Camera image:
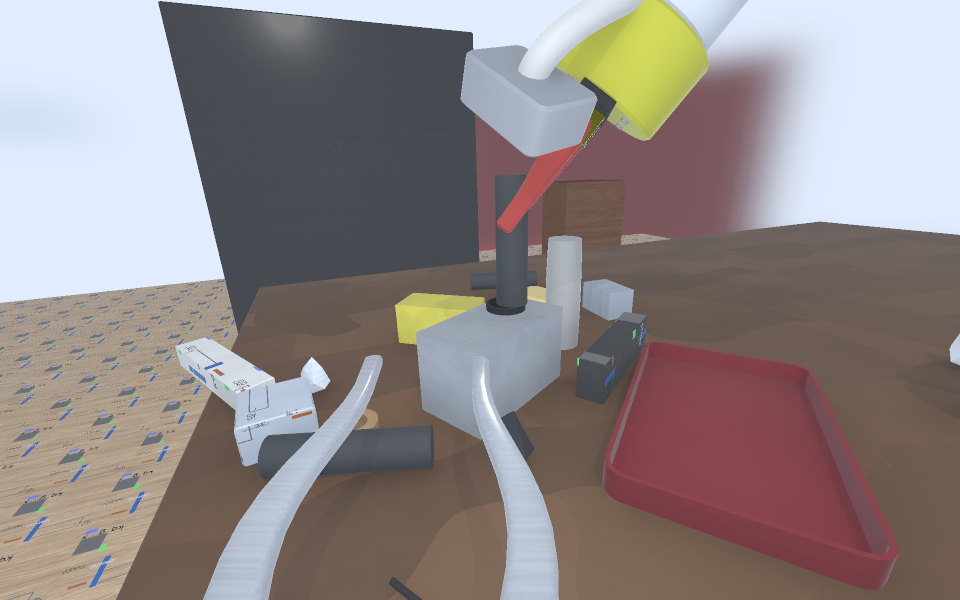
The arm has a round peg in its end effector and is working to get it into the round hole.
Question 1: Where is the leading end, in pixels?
[511, 302]
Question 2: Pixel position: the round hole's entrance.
[505, 302]
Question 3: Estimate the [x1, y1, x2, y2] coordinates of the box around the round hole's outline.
[488, 296, 522, 307]
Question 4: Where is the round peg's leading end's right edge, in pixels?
[527, 302]
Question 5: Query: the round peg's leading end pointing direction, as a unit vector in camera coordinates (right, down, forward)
[0.03, 0.95, 0.32]
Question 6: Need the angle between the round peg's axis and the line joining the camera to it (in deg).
71 deg
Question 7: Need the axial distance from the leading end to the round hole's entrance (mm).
0.1 mm
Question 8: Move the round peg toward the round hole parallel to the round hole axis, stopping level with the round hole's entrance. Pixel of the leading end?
[511, 302]
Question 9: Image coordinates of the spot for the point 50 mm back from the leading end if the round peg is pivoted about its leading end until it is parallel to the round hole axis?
[511, 232]
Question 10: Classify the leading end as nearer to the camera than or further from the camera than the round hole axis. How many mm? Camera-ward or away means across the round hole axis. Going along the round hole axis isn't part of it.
Unclear from this view: probably between 6.0 mm nearer and 3.0 mm further. A closer look or another angle would help.
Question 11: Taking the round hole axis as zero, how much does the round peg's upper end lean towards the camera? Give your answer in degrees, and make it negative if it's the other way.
0
